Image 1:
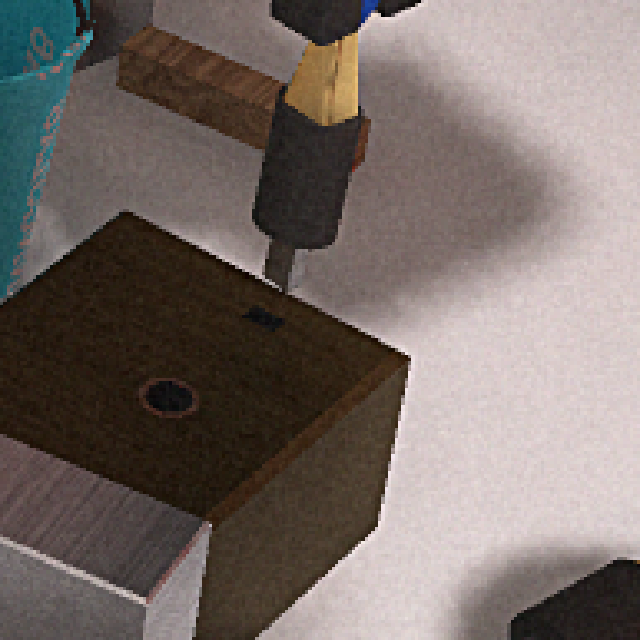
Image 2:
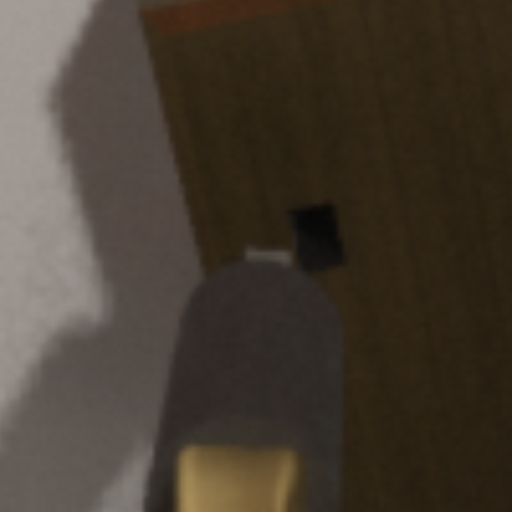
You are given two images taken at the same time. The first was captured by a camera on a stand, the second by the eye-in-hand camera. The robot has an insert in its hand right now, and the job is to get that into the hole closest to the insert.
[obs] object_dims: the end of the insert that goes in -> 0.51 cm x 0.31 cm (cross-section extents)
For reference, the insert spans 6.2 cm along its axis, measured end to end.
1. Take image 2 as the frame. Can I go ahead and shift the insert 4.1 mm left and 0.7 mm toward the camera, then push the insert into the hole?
No. That move goes the wrong way. Tilt the insert's tail end 5° right, pivoting on its tip. Roll it 12° counterclockwise, as seen from its tail end. Shift the insert 4.1 mm right and 0.7 mm toward the camera. Then push it straight in.
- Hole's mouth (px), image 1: [264, 318]
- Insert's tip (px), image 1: [281, 281]
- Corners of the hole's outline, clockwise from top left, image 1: [242, 316], [255, 305], [286, 321], [273, 332]
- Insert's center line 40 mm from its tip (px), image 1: [332, 51]
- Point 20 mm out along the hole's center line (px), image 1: [282, 212]
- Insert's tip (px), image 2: [267, 279]
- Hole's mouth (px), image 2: [317, 238]
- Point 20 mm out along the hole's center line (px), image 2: [337, 361]
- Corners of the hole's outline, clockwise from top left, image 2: [287, 210], [333, 201], [347, 265], [301, 275]
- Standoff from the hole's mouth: 4.5 mm
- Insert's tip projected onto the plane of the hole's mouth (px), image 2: [265, 253]
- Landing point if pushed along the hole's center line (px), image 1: [277, 305]
